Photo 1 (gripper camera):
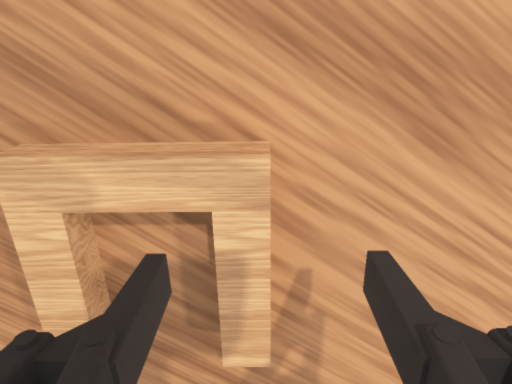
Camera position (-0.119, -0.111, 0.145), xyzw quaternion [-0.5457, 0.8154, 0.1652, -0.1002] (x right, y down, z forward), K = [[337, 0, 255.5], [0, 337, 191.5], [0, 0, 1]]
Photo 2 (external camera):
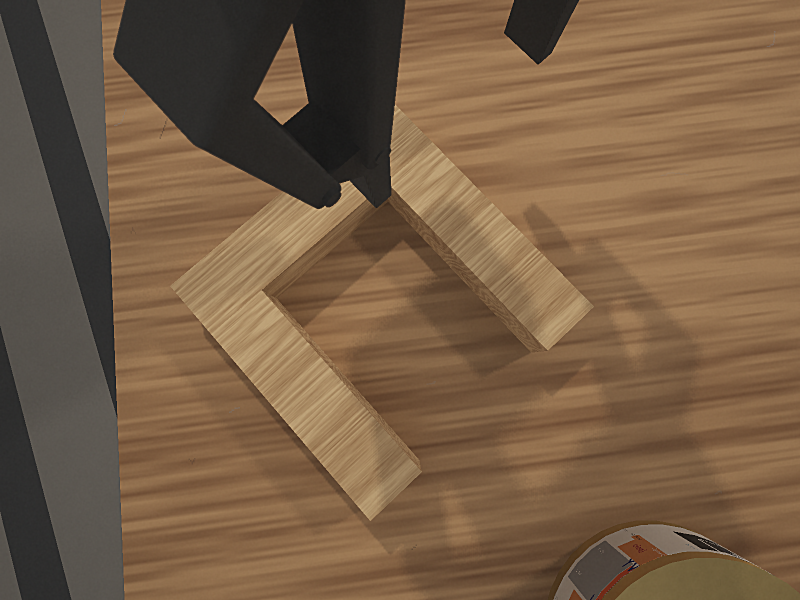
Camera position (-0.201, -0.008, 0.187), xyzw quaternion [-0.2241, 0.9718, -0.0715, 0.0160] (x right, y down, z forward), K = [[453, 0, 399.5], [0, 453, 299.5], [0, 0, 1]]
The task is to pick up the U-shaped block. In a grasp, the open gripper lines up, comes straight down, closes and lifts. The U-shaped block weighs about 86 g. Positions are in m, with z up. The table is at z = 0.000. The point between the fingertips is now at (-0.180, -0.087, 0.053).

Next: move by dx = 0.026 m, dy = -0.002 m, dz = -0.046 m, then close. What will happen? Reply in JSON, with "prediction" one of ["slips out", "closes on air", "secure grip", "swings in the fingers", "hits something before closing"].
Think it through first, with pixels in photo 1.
Open fingertips: (171, 161) and (321, 158)
Their height above the table: 0.008 m
Way in: a finger hits the U-shaped block at (150, 190).
Answer: {"prediction": "hits something before closing"}

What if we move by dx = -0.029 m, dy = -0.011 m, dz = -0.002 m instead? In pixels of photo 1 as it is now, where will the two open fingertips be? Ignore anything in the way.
(236, 323) and (417, 322)

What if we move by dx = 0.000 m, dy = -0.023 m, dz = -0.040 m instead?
(240, 201) and (392, 198)

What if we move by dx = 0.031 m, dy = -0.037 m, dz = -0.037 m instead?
(239, 122) and (409, 118)

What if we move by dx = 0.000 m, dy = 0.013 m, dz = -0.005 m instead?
(139, 277) and (324, 275)
